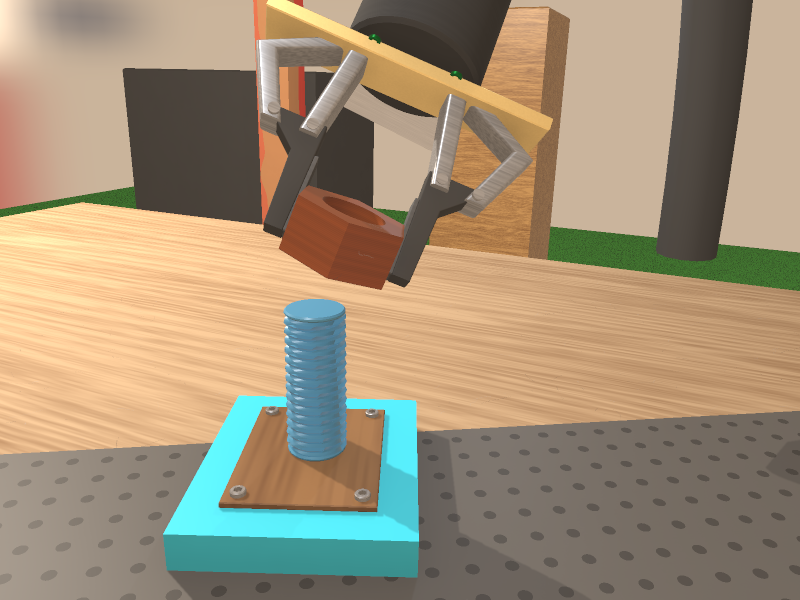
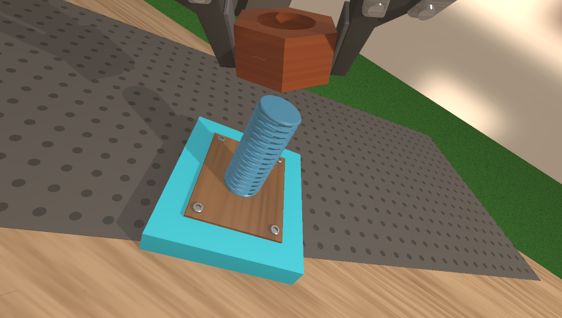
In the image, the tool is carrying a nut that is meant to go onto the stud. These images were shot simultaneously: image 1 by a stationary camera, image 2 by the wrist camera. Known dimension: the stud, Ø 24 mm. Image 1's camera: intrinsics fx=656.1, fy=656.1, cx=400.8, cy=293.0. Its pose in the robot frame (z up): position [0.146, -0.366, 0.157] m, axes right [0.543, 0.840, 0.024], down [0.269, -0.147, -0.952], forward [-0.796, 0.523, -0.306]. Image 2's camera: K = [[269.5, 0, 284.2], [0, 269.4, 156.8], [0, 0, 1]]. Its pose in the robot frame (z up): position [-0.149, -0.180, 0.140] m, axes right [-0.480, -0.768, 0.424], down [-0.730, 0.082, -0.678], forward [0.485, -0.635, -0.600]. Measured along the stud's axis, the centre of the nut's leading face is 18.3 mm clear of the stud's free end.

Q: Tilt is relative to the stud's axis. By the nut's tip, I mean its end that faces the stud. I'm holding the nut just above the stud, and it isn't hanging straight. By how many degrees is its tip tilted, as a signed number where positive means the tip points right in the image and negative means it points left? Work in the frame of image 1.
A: -21°

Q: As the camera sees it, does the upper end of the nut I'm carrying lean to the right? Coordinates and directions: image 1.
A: Yes

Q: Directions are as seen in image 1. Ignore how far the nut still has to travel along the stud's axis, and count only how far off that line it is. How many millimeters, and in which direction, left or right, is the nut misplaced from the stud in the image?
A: 7.2 mm, right

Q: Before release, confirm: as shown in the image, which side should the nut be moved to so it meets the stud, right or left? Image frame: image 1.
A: Left

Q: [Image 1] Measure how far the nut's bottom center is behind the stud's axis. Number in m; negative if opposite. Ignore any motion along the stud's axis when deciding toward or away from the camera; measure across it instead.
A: -0.0018
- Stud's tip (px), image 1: (314, 307)
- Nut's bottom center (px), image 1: (333, 261)
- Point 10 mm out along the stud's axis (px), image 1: (314, 282)
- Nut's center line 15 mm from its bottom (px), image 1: (348, 224)
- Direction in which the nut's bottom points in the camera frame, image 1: [-0.39, 0.88, 0.28]
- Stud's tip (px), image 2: (281, 108)
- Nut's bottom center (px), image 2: (283, 69)
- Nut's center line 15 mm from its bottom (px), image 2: (285, 34)
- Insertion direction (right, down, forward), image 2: [-0.42, 0.68, 0.60]
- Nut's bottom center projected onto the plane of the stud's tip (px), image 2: (267, 102)
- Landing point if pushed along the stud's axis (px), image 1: (334, 309)
